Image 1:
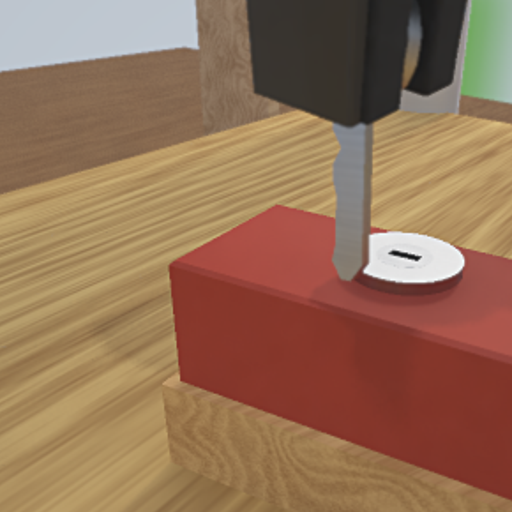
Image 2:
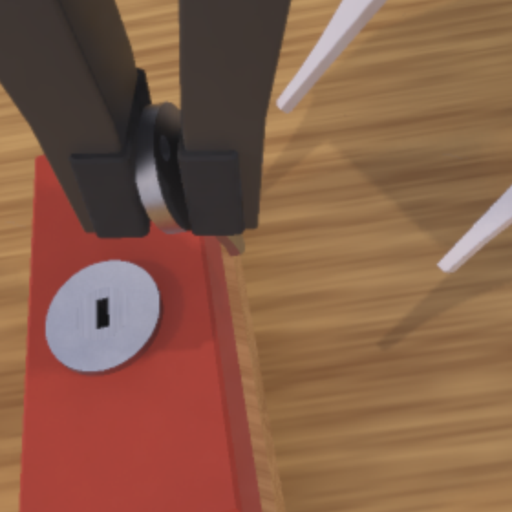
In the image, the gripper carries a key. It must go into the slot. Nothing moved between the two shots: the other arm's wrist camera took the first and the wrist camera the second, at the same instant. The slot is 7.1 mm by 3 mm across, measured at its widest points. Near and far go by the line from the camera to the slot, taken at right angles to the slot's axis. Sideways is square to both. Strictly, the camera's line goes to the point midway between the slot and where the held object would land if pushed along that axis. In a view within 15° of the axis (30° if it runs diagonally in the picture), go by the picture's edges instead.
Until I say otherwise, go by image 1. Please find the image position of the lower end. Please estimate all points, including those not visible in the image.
[349, 278]
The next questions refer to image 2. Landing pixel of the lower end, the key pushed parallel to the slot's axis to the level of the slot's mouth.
[246, 267]
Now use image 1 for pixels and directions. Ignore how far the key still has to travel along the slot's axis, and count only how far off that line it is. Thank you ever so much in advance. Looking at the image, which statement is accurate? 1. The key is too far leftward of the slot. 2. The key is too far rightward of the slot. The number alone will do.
1
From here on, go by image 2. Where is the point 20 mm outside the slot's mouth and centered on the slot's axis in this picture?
[68, 272]
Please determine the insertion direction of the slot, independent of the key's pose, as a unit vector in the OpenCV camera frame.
[0.12, 0.60, 0.79]
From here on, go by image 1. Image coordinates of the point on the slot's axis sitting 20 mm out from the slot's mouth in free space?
[413, 165]
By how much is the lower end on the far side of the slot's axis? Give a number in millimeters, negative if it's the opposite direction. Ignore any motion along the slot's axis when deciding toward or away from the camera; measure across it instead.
-32
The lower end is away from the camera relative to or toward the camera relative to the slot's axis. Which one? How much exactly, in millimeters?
32 mm toward
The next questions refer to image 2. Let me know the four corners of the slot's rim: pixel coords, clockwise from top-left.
[95, 300], [108, 297], [109, 326], [96, 329]
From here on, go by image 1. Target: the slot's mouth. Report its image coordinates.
[404, 255]
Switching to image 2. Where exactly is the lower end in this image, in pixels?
[239, 247]
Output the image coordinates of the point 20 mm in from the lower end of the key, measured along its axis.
[207, 210]
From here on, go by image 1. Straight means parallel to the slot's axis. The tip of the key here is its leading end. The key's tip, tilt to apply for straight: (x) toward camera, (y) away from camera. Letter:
y
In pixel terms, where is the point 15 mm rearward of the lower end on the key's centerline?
[351, 189]
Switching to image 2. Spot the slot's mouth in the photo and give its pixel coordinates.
[102, 313]
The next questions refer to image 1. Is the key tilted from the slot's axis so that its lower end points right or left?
right
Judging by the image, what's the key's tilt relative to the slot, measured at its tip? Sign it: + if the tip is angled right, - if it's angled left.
2°
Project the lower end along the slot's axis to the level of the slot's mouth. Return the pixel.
[347, 326]
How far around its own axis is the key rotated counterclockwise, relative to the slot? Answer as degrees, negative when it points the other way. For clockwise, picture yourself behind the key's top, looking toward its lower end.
-9
